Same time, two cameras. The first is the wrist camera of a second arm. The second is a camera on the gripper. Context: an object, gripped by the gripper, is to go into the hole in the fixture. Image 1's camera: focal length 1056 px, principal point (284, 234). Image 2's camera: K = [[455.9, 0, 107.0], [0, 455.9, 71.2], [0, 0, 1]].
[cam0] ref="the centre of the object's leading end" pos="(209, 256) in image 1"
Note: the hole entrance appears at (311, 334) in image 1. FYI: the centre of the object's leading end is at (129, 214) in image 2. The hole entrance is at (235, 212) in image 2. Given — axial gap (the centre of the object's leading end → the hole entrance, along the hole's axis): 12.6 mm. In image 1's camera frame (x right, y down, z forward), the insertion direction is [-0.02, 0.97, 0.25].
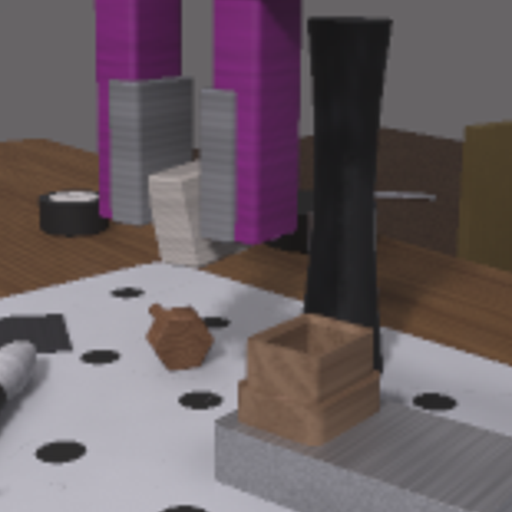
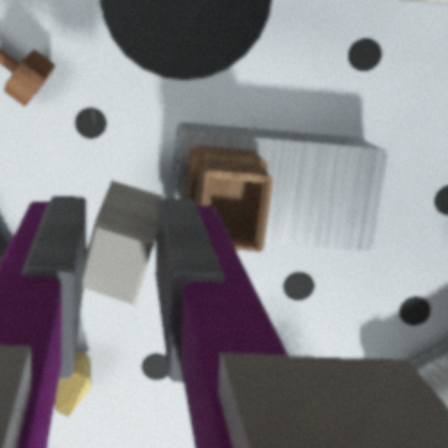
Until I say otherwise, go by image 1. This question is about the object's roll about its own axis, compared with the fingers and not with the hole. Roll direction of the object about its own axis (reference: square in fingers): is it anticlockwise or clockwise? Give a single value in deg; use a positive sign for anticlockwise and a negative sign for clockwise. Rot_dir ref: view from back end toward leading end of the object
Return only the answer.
-13
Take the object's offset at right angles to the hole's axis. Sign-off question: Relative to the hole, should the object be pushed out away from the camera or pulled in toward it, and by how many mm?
In toward the camera, 21.5 mm
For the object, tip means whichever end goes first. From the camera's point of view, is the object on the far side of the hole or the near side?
The far side
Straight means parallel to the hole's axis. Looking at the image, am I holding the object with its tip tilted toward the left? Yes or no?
No
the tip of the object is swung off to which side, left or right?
right
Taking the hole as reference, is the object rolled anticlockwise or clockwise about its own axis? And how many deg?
9° clockwise
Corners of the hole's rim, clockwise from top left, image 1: (260, 338), (308, 317), (361, 330), (314, 352)
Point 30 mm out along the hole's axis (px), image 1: (314, 208)
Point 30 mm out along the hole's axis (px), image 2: (266, 265)
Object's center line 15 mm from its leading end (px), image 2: (120, 246)
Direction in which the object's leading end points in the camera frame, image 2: [0.19, -0.22, 0.96]
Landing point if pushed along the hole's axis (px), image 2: (128, 196)
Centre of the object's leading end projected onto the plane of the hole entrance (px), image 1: (209, 304)
